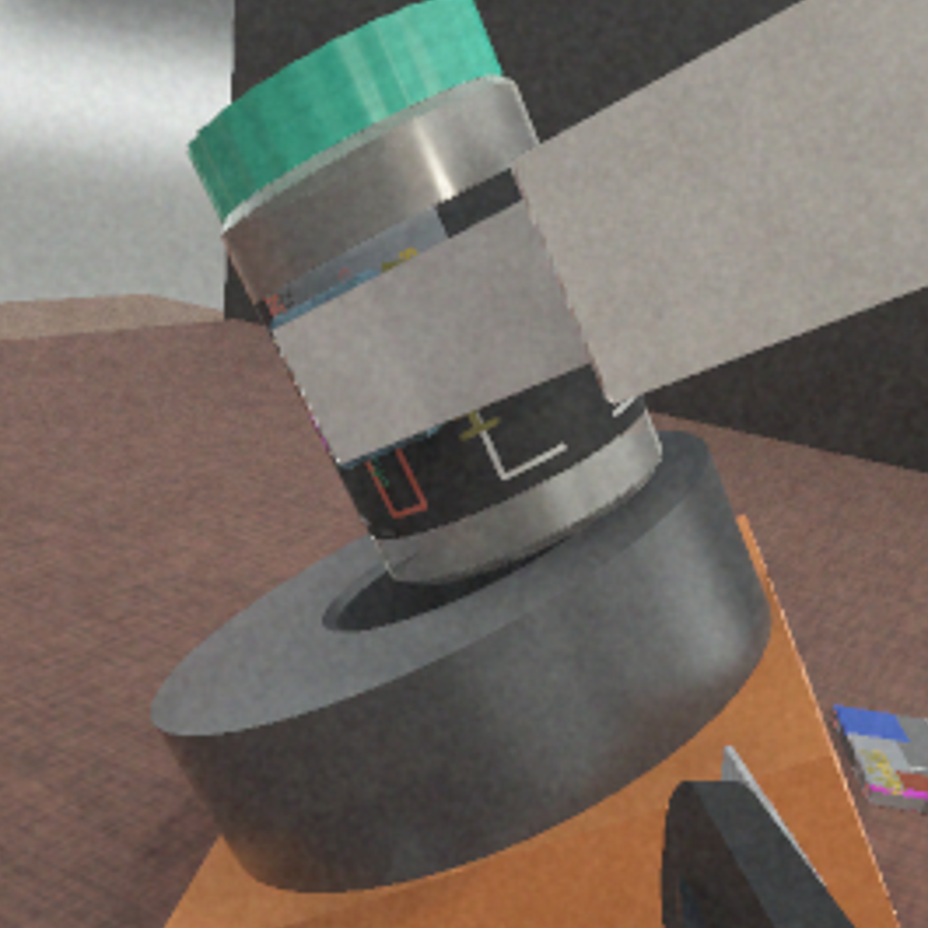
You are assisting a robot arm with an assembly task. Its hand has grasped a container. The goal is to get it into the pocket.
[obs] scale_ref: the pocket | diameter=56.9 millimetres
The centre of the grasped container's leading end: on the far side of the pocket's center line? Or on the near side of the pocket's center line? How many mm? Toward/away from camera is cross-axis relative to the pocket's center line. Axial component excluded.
Unclear from this view: probably between 9 mm to the near side and 3 mm to the far side. A closer look or another angle would help.
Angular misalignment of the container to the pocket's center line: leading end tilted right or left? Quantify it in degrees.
0°
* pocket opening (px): [463, 551]
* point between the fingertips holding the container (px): [400, 341]
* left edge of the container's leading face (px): [403, 576]
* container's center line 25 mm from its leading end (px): [469, 393]
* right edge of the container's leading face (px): [651, 458]
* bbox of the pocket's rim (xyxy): [332, 482, 600, 626]
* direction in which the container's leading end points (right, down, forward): [0.43, 0.85, 0.31]
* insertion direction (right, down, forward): [0.43, 0.85, 0.31]
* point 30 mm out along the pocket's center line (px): [394, 408]
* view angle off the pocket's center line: 77°
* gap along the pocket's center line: 2 mm
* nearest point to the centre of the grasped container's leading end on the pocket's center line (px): [458, 542]
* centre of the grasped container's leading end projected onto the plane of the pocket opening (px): [530, 527]
